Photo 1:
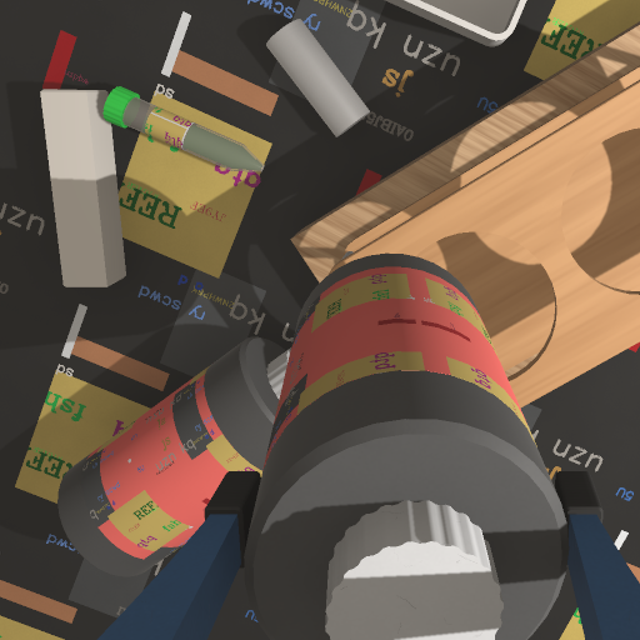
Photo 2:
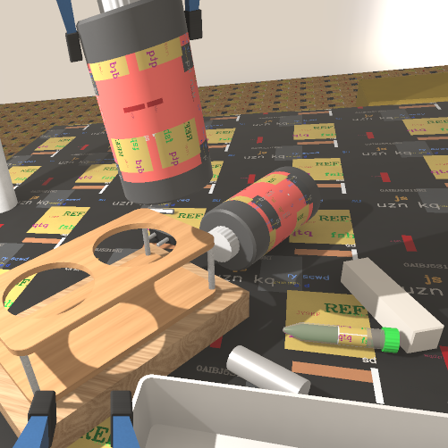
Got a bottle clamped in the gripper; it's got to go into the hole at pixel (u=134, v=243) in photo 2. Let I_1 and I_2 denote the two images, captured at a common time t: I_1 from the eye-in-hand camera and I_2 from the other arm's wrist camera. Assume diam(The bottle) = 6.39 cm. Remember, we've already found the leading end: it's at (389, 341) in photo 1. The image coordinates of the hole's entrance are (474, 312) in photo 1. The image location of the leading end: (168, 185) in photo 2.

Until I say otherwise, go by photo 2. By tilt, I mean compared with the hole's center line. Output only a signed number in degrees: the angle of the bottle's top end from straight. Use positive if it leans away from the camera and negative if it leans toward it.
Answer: 3

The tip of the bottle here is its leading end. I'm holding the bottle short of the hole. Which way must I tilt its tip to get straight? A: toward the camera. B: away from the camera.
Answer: B

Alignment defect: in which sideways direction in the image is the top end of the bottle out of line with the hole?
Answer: Left

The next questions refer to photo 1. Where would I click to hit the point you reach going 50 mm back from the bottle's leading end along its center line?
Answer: (396, 409)

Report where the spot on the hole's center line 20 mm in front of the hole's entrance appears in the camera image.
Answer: (476, 328)

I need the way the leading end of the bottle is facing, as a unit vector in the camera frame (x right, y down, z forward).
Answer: [-0.12, -0.29, 0.95]

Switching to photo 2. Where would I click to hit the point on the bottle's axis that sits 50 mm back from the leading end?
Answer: (152, 116)

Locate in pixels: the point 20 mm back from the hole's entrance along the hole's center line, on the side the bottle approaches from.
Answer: (130, 220)

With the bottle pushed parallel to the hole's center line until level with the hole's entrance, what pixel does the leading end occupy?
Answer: (173, 238)

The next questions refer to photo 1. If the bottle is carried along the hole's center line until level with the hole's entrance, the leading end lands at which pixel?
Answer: (399, 305)

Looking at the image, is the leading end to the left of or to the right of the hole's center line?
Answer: left

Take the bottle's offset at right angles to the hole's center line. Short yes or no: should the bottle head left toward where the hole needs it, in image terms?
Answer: No
